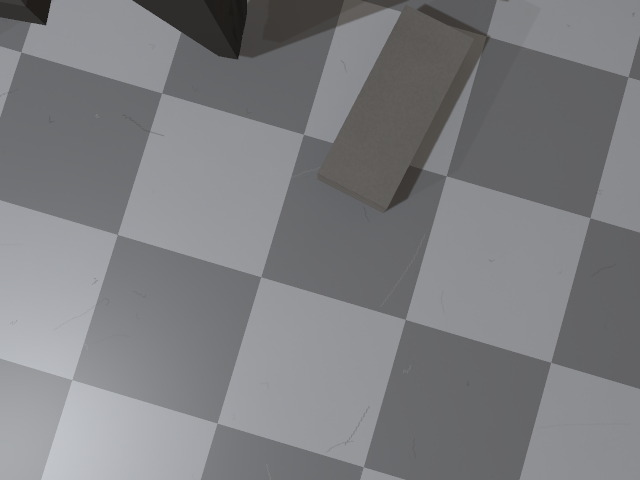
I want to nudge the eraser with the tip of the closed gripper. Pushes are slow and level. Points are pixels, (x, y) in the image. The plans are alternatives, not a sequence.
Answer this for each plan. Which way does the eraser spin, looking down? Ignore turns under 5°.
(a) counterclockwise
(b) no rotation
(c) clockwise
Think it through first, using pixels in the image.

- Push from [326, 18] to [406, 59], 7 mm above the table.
Center of mass: [394, 110]
Looking along the push, its line passes 15 mm left of the center of mass.
Pushing on the left turns it clockwise.
Answer: c

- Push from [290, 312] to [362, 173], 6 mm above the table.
Center of mass: [394, 110]
The line of the push goes through the center of mass.
That leaves almost no lever to turn it.
Answer: b

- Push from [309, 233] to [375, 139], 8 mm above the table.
Center of mass: [394, 110]
The line of the push goes through the center of mass.
That leaves almost no lever to turn it.
Answer: b
